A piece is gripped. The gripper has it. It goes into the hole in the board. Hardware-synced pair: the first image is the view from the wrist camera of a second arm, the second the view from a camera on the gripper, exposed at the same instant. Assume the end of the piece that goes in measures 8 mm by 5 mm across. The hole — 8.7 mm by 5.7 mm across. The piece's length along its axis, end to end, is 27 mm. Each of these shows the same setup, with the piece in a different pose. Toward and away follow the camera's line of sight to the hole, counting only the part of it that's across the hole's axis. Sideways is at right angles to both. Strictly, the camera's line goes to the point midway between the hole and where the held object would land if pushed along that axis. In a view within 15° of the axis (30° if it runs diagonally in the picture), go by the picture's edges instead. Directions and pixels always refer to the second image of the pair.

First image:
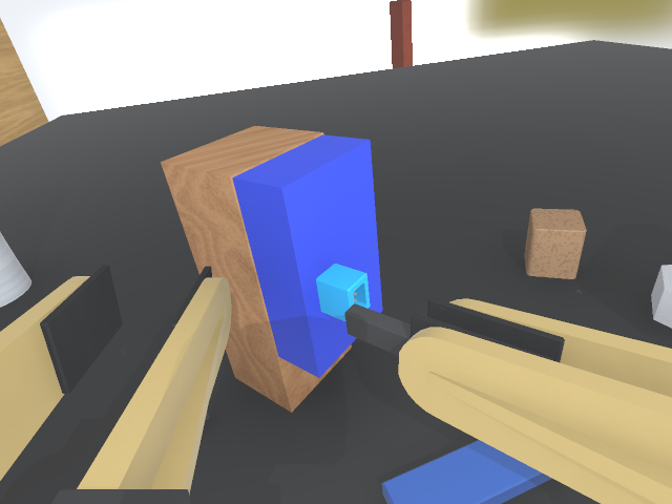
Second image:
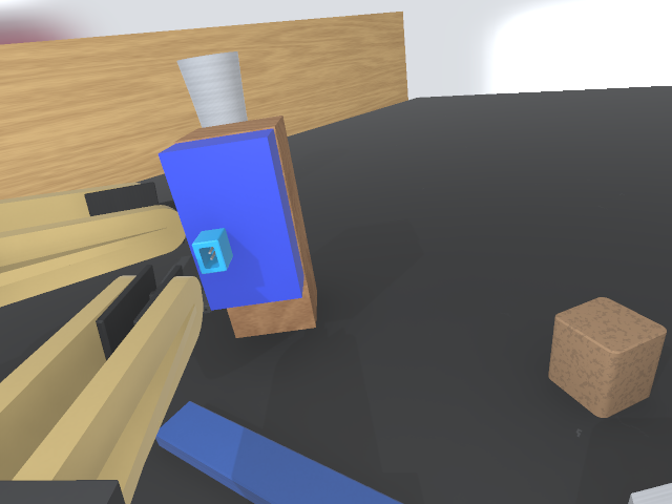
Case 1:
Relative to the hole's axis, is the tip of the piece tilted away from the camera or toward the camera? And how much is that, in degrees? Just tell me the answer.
0 deg
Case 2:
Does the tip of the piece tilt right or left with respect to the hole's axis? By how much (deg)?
0 deg
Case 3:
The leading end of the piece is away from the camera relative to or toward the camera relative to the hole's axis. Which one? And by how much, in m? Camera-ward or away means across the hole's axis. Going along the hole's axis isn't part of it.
0.006 m away
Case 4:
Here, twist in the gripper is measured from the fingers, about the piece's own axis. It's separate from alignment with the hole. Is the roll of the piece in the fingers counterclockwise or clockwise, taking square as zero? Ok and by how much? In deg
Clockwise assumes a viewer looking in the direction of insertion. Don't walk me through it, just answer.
10 deg counterclockwise
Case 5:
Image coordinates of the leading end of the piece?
(188, 265)
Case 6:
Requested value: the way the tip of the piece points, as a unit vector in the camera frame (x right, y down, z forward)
[-0.02, -0.44, 0.90]
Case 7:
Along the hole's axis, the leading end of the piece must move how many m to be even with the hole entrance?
0.002 m

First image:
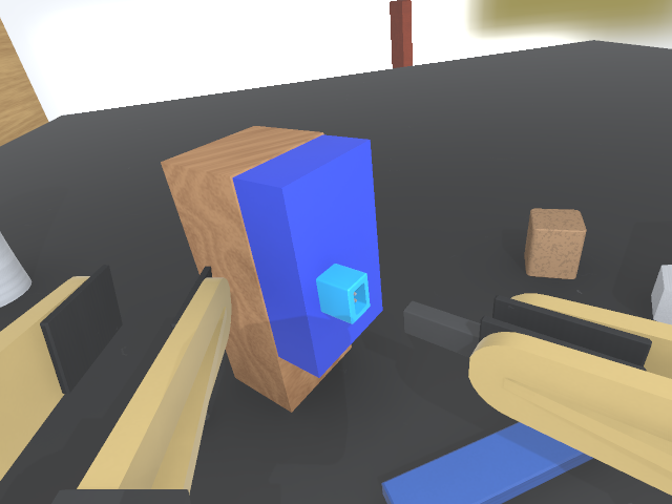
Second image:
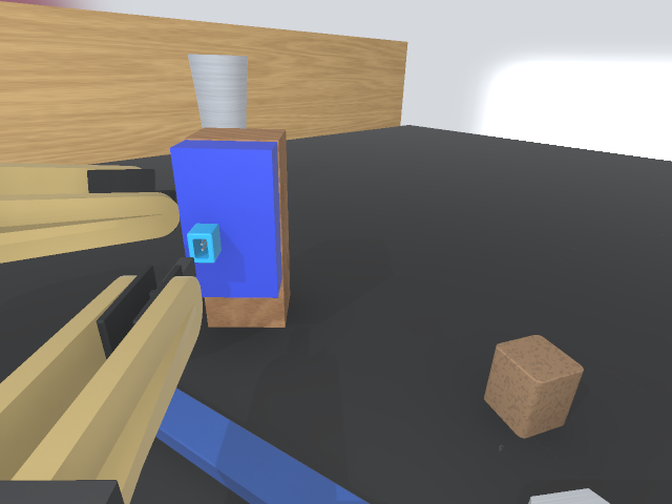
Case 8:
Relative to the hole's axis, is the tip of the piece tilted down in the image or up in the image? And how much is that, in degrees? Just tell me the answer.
0 deg
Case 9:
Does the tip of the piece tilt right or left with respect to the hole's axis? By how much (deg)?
0 deg
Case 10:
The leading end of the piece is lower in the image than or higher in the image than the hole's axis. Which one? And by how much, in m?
0.000 m
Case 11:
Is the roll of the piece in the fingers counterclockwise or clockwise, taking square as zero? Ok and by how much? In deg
0 deg
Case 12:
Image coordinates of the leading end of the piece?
(188, 266)
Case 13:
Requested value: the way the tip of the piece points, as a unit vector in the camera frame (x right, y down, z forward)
[-0.02, -0.42, 0.91]
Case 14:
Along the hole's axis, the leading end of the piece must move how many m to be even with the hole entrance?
0.016 m

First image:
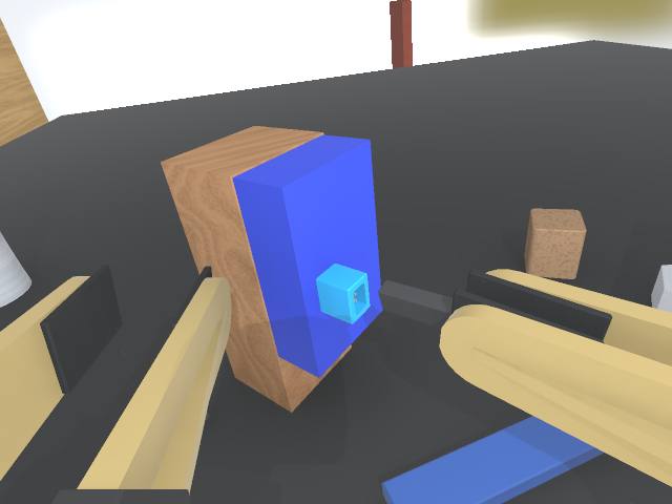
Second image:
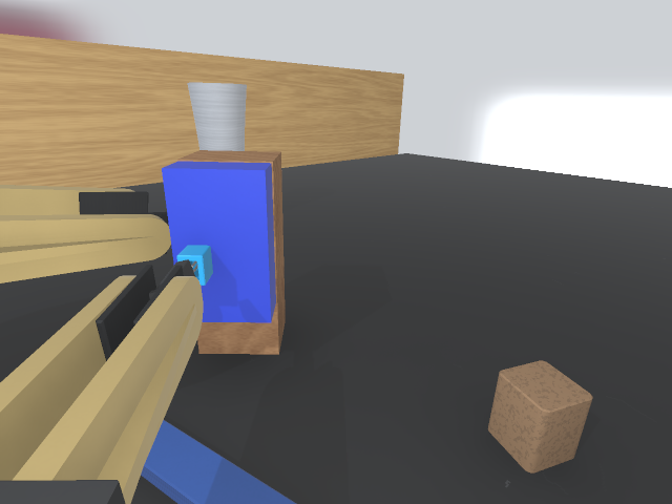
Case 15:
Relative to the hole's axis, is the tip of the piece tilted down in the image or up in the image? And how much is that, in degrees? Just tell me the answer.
0 deg
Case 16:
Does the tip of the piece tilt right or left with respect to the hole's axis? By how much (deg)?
3 deg left
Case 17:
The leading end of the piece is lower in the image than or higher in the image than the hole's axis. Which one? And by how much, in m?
0.004 m higher
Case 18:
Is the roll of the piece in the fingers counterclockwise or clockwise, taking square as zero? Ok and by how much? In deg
13 deg counterclockwise
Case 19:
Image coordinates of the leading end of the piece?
(186, 270)
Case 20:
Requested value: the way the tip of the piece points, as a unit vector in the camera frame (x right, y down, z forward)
[-0.08, -0.36, 0.93]
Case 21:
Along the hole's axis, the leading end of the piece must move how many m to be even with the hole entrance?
0.008 m
